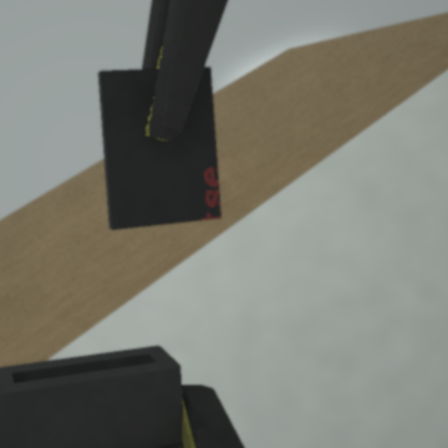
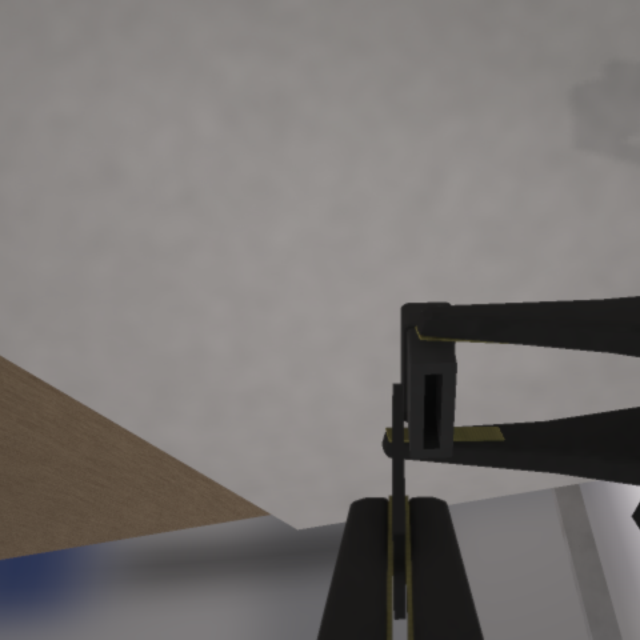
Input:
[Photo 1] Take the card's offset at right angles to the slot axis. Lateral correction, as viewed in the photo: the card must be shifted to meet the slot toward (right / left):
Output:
Left
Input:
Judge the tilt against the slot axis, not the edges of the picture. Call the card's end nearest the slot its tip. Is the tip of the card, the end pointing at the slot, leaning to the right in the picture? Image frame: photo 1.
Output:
Yes
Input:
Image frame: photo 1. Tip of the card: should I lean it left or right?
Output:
Left.
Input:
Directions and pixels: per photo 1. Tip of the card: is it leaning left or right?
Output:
Right.
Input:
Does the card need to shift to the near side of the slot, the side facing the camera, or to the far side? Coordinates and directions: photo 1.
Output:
near
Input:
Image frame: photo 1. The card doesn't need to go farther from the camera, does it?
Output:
No, it doesn't.
